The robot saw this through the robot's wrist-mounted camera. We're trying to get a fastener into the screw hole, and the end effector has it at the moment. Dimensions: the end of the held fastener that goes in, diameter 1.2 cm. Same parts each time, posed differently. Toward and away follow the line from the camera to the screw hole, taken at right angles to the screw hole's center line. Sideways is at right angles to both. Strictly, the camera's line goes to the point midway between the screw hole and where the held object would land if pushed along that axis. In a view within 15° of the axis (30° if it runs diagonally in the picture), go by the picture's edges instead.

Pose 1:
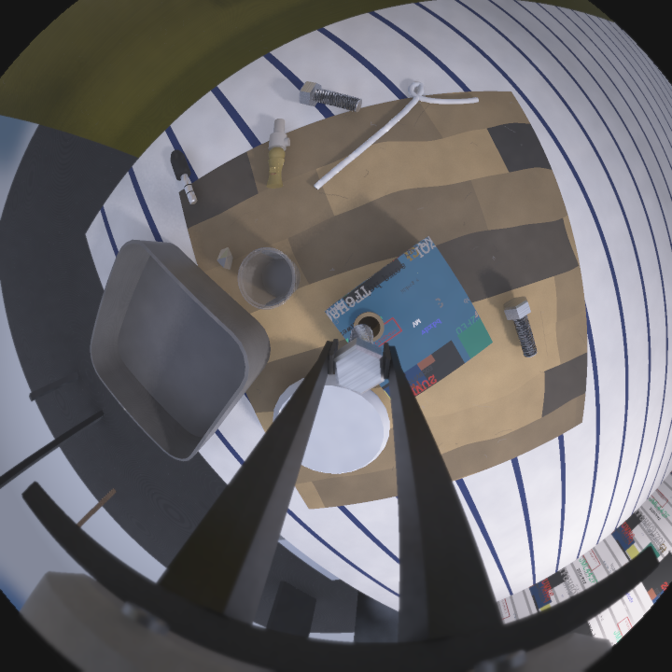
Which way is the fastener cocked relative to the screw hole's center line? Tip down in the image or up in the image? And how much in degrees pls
6.6° up

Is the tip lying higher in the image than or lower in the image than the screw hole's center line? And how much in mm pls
1.3 mm lower

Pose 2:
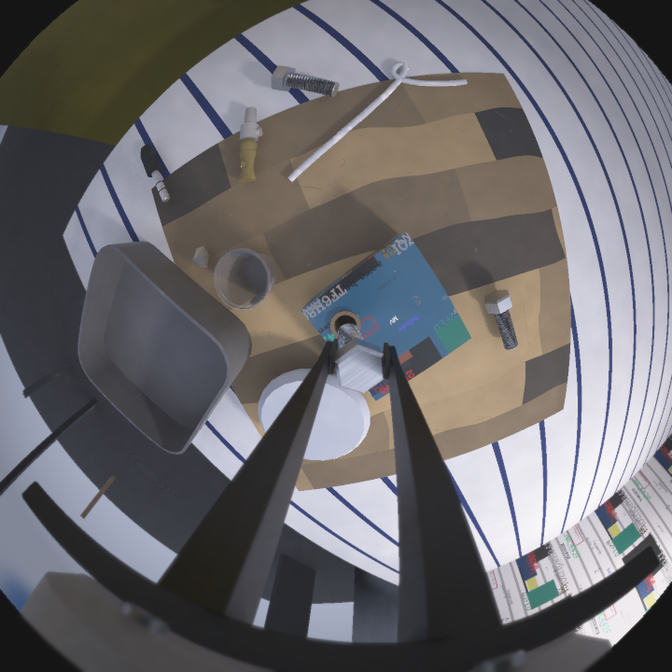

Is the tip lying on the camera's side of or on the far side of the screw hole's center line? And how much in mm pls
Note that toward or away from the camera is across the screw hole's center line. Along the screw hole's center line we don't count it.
0.1 mm to the far side

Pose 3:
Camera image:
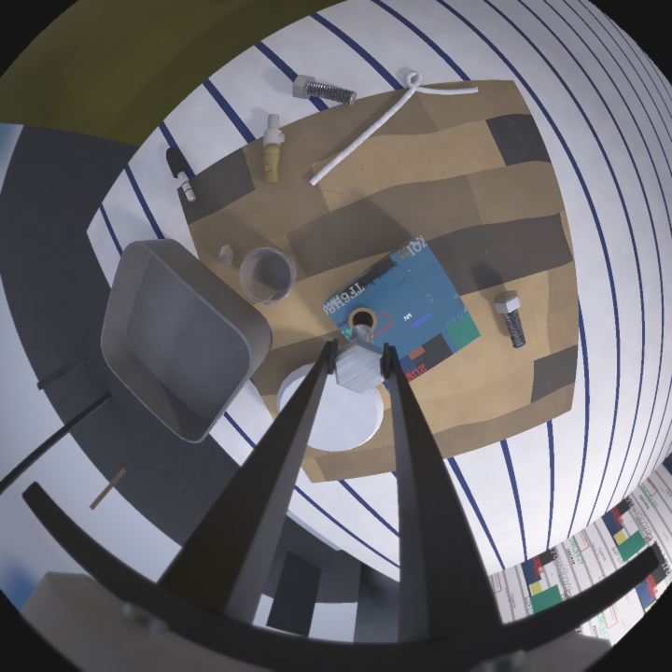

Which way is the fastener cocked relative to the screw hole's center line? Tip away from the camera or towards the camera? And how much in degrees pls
0.0°

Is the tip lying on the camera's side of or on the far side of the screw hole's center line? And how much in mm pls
0.0 mm

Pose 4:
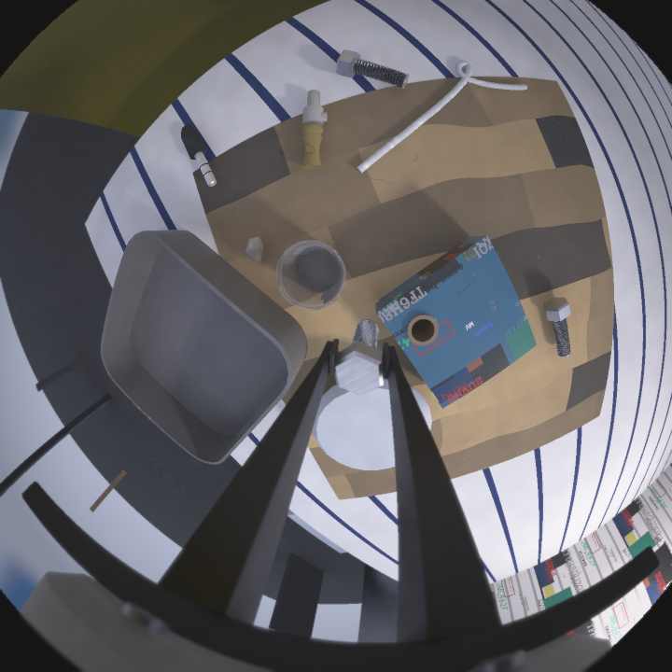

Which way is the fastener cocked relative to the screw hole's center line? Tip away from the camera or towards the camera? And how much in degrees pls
5.1° towards

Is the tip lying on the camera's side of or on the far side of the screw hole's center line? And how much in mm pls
11.2 mm to the camera's side

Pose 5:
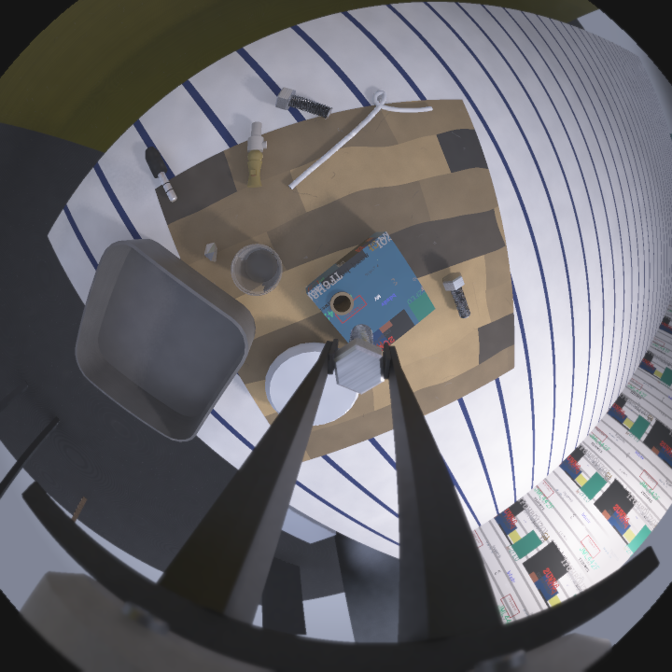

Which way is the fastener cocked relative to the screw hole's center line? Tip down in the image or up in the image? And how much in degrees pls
1.1° down

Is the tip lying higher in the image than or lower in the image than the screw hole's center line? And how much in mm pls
1.7 mm lower

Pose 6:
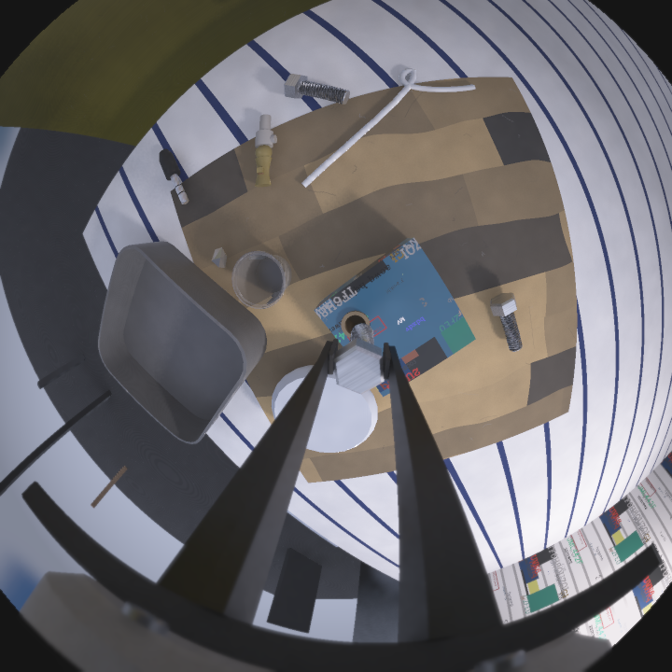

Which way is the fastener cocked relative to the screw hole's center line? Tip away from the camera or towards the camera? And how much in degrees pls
0.0°

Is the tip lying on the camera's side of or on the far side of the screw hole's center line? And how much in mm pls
3.1 mm to the camera's side

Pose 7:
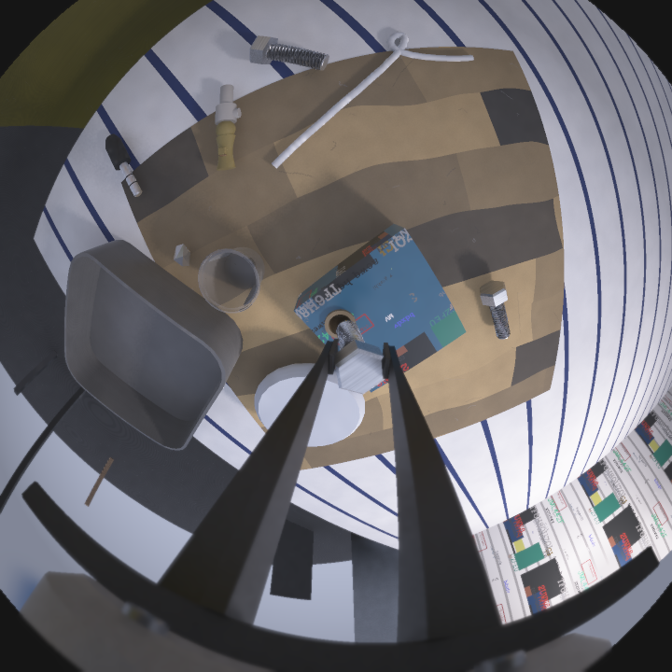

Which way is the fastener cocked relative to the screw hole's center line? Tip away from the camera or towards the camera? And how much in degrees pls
4.4° away

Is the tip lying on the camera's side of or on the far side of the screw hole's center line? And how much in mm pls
1.0 mm to the camera's side

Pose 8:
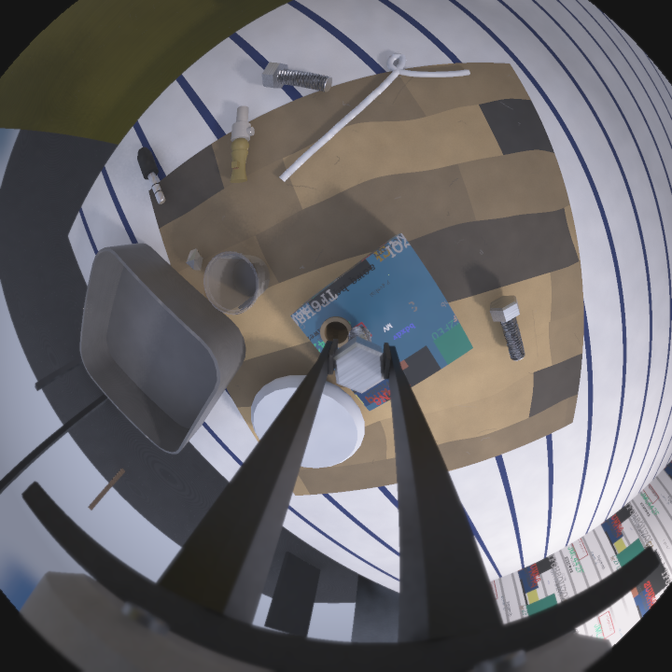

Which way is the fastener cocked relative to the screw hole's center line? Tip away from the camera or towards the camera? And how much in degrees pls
3.2° away
